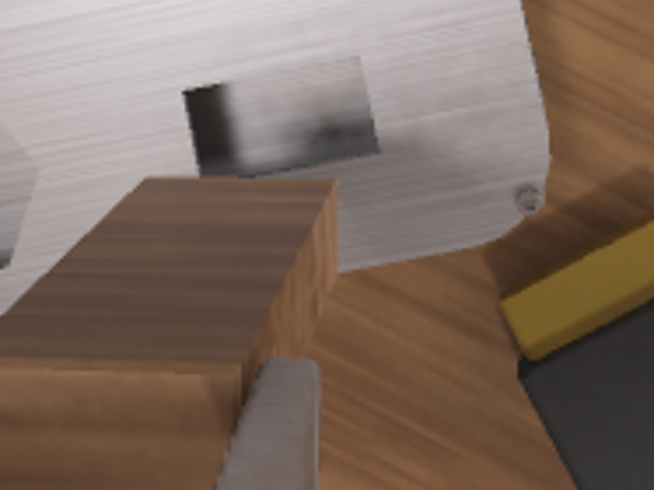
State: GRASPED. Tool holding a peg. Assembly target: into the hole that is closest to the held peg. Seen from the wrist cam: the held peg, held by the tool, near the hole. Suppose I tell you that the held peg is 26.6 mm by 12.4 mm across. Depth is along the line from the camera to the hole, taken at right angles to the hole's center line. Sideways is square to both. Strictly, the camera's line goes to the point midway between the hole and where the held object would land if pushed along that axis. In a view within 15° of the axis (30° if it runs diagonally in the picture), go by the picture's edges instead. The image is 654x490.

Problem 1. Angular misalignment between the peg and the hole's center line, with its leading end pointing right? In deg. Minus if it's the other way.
2
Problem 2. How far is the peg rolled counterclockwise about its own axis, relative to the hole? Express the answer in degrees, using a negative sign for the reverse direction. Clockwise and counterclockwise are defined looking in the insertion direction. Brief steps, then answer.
Across its leading end, its midline runs from (152, 221) to (332, 224)
Matched to the hole, that would run from (154, 239) to (330, 205)
So it's rolled about 11° clockwise
=> -11
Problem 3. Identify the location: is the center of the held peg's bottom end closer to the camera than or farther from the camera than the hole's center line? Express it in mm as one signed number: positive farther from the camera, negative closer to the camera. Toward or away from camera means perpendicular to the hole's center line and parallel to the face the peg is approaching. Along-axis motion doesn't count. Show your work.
Leading end at (242, 222), hole at (280, 121)
Gap along the axis ≈ 40.6 mm
Pushed straight in, it lands at (283, 145)
Its miss has a component of 19.3 px farther from the camera
Scale that way ≈ 6.09 px/mm
Offset = 19.3 / 6.09 = 3.2 mm
=> 3.2
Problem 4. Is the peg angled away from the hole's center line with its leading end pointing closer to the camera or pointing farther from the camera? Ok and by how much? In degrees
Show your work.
If it were straight, the peg would be seen about 19° from end-on
It's seen about 18° from end-on
Its rear end leans 19 - 18 = 1° closer to the camera, so its leading end points farther from the camera
=> Farther, 1 degree
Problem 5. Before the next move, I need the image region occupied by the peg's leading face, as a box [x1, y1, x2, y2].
[152, 180, 333, 265]
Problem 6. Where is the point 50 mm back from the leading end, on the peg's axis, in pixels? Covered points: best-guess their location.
(151, 354)
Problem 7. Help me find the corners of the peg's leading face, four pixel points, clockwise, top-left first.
(152, 180), (332, 182), (333, 265), (152, 262)
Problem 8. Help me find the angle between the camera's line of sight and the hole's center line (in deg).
16 degrees
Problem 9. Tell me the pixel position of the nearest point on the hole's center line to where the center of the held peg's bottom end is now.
(238, 193)
